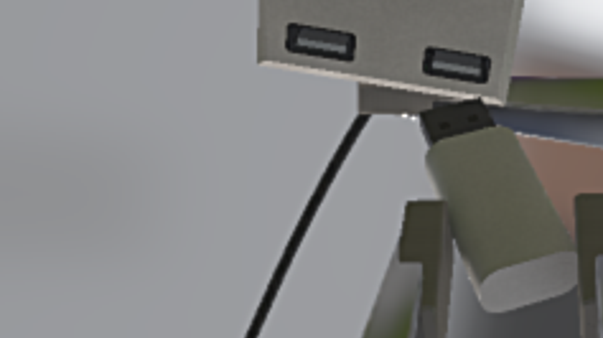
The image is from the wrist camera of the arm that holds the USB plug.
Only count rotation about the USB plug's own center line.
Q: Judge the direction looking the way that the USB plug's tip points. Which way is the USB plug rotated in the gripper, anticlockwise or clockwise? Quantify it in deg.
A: 1.2° clockwise

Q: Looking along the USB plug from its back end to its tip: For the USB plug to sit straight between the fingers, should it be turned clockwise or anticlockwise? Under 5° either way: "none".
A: none
